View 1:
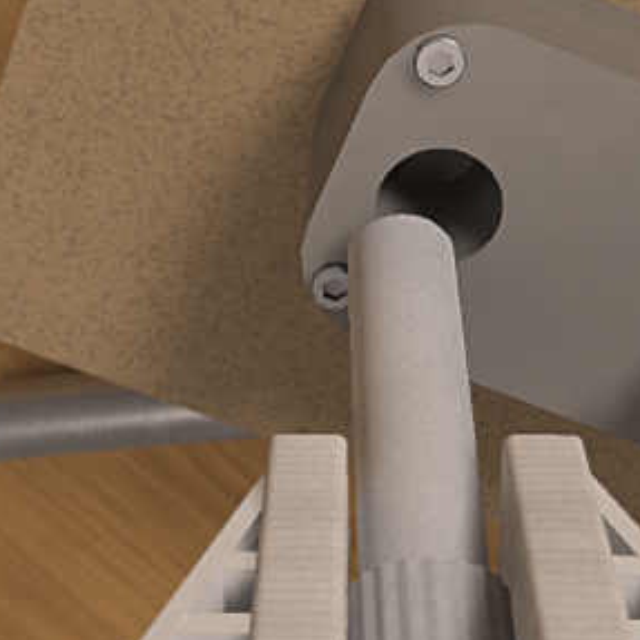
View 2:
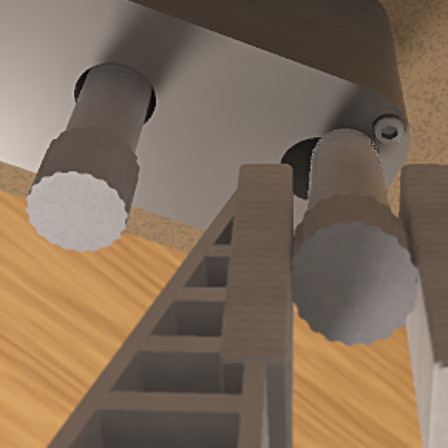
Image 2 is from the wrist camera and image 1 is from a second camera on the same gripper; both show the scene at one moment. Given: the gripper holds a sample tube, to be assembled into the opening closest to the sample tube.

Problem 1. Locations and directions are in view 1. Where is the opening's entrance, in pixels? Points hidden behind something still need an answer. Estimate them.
(438, 207)

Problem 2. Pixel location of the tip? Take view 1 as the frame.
(399, 247)

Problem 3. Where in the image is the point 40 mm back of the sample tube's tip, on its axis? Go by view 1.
(425, 586)

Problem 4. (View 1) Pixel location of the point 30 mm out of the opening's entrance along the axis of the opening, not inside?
(458, 345)

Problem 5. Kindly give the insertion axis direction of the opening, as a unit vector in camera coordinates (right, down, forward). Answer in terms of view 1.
[0.07, -0.39, 0.92]

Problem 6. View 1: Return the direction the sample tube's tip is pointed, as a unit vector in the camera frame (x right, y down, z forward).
[0.02, -0.71, 0.70]

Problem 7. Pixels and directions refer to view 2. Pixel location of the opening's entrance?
(319, 170)

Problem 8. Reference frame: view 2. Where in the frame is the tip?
(345, 160)

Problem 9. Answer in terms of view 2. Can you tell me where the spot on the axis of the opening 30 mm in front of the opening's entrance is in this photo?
(323, 301)

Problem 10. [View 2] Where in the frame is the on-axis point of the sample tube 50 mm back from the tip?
(352, 277)

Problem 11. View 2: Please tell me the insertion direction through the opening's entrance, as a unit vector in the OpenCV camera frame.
[0.07, -0.45, 0.89]

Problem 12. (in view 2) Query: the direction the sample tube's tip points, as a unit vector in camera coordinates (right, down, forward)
[0.11, -0.09, 0.99]

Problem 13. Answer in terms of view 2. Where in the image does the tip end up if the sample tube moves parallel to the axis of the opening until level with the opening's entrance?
(344, 152)

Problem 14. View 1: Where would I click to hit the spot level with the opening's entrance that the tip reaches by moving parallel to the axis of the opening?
(399, 239)

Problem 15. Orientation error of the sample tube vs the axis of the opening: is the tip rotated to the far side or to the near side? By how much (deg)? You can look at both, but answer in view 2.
far side, 22°

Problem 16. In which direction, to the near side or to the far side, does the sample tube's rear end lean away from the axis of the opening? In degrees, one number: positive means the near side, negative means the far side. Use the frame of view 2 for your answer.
22

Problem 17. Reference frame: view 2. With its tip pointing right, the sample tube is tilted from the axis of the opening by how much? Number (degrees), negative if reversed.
1

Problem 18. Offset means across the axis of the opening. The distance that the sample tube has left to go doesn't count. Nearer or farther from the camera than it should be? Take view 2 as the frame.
nearer

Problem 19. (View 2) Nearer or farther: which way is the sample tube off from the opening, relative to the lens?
Nearer

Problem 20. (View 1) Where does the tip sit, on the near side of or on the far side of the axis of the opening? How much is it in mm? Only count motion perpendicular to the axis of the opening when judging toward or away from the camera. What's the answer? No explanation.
far side, 3.3 mm

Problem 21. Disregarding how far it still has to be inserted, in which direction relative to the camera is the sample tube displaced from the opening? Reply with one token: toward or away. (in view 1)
away

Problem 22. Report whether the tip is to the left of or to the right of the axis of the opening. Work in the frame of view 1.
left

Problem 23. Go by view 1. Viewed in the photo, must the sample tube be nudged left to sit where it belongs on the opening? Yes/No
No
